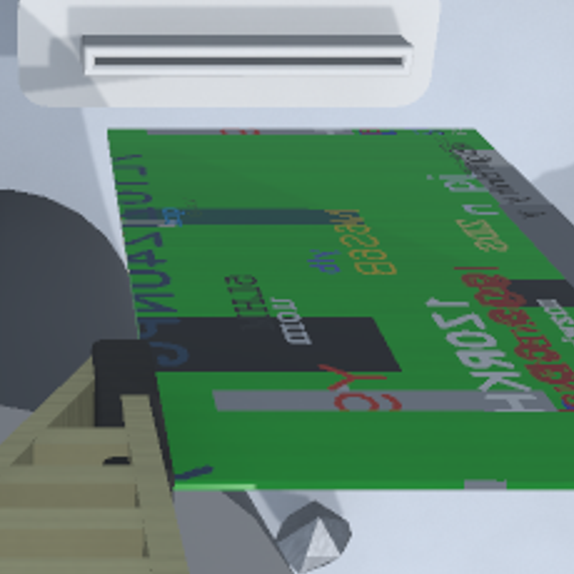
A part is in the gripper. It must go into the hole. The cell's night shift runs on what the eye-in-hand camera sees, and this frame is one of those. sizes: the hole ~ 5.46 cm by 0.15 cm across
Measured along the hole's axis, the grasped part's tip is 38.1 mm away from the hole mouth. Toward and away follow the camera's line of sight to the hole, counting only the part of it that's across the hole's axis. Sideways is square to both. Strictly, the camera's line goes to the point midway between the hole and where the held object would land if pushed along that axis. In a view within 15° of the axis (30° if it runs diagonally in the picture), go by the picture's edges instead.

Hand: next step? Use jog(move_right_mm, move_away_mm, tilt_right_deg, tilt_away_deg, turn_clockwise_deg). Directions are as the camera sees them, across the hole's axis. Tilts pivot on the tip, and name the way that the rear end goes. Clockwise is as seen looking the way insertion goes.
jog(0.2, 0.1, 0, 0, 0)
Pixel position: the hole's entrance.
[248, 61]
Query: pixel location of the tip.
[290, 131]
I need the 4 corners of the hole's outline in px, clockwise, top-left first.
[99, 57], [398, 57], [397, 65], [99, 65]
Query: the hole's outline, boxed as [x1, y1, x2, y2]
[99, 57, 398, 65]
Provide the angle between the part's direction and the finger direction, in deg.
0.5
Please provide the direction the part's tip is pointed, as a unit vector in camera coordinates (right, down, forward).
[0.00, -0.40, 0.92]
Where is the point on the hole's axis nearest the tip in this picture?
[291, 130]
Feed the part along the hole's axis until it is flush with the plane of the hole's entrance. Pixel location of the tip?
[247, 61]
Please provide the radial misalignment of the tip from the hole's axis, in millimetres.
0.2
